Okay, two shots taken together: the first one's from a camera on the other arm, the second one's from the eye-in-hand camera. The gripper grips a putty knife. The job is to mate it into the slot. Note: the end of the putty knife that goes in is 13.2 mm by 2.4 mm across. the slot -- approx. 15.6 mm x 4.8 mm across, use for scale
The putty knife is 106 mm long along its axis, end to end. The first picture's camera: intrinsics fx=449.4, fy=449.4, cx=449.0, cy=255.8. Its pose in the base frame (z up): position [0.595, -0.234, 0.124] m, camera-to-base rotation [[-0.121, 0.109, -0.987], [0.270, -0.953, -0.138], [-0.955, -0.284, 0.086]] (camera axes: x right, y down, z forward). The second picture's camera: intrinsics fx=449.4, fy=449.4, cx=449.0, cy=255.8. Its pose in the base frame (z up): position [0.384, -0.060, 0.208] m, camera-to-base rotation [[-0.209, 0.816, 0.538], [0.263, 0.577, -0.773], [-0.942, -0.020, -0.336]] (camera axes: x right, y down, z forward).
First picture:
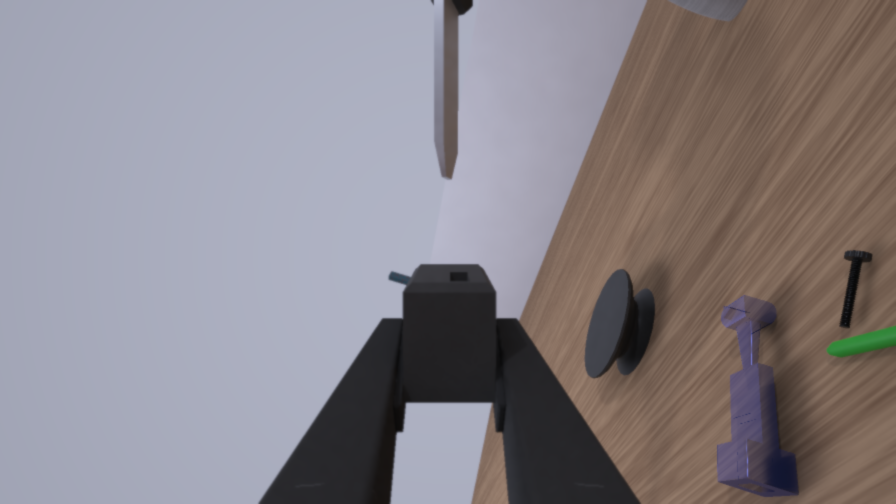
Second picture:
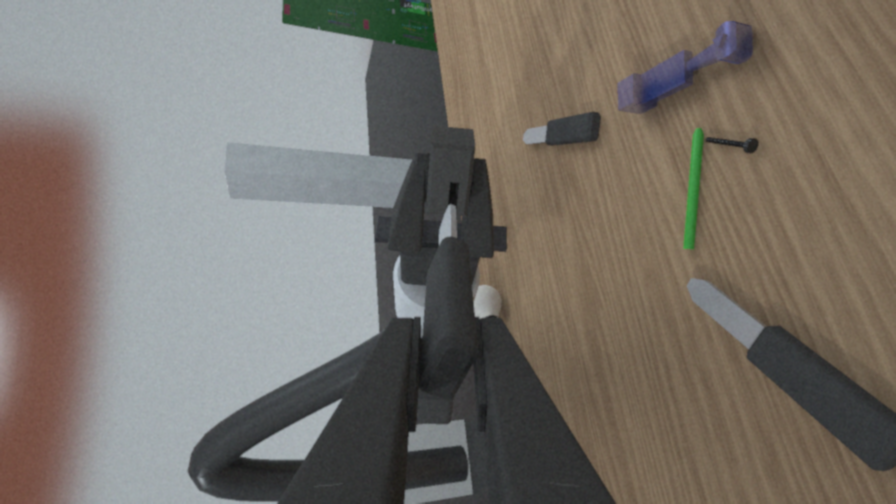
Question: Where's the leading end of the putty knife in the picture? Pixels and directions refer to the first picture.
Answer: [446, 178]

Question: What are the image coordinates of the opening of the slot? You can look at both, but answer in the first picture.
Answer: [459, 276]

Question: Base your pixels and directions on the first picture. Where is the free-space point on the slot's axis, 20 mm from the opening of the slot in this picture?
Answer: [459, 197]

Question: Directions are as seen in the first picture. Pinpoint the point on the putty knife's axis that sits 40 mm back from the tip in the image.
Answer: [446, 22]

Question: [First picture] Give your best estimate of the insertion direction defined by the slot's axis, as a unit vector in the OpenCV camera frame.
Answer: [0.00, 0.99, 0.11]

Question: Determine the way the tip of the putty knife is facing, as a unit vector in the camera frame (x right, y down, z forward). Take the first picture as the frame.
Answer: [0.00, 1.00, 0.02]

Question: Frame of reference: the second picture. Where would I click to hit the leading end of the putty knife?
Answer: [447, 211]

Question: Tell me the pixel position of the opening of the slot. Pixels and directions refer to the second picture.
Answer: [453, 196]

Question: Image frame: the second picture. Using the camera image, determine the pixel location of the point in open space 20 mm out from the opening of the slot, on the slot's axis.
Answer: [453, 215]

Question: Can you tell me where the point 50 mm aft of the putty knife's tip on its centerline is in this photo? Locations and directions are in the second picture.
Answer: [447, 265]

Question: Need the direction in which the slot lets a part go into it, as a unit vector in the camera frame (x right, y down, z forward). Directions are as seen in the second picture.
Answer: [0.00, -0.55, 0.84]

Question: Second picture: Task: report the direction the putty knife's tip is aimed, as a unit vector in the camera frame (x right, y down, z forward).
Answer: [-0.01, -0.47, 0.88]

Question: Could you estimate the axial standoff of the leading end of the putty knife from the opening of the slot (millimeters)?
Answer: 25.0 mm

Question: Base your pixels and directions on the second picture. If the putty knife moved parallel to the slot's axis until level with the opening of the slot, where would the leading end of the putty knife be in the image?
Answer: [447, 188]

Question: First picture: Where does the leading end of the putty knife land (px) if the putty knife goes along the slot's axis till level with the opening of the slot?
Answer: [446, 273]

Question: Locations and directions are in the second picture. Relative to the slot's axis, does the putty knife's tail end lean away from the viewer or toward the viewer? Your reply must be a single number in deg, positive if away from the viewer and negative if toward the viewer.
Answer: -5

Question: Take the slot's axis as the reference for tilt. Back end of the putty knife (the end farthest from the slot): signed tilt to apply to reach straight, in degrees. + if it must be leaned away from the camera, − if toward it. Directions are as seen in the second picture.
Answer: 5°

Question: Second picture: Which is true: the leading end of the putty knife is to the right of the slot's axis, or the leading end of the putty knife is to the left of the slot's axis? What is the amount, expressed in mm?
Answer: Left, 2.8 mm

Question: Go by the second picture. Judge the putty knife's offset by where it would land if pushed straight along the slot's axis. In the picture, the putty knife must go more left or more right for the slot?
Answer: More right

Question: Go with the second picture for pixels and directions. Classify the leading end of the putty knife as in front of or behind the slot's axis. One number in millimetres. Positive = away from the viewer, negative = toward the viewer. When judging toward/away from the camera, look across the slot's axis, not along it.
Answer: -4.6

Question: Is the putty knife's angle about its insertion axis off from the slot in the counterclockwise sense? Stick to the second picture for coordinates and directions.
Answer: No.

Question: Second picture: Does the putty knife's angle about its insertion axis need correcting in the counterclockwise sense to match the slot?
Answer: Yes.

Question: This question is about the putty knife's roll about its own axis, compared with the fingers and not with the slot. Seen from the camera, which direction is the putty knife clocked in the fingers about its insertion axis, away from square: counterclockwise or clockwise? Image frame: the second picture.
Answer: clockwise

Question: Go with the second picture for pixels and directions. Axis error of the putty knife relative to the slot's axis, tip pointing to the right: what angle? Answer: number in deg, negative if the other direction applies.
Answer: 0

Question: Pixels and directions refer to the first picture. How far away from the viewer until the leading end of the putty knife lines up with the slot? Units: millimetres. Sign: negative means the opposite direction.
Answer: -4.4

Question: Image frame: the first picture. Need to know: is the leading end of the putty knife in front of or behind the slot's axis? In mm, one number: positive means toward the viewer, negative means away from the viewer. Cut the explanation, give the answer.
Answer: -4.4
